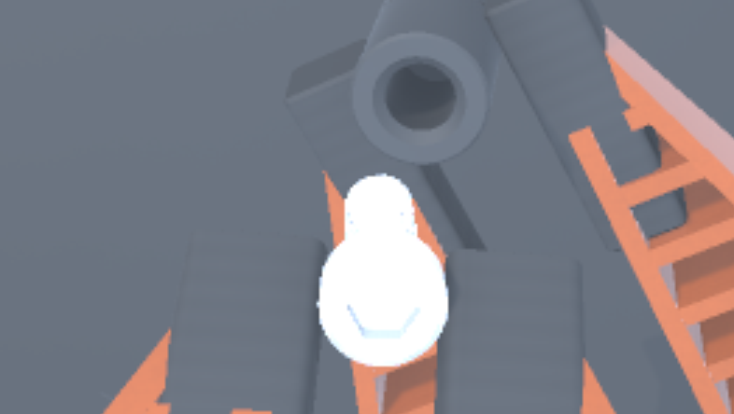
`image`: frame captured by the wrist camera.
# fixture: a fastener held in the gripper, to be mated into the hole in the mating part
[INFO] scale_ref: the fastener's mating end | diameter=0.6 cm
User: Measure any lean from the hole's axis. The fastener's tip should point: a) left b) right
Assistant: b

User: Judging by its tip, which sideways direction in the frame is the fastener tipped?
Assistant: Left

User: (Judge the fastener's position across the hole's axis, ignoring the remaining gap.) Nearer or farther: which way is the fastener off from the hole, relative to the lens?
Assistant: Nearer

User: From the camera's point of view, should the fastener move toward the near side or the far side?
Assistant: Toward the far side.

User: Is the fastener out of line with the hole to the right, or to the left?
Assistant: left

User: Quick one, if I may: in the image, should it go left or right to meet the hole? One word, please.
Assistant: right

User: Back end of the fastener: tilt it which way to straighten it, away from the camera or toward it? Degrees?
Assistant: Away from the camera, 11.2°

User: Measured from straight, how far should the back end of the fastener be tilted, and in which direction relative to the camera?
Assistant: 11.2°, away from the camera
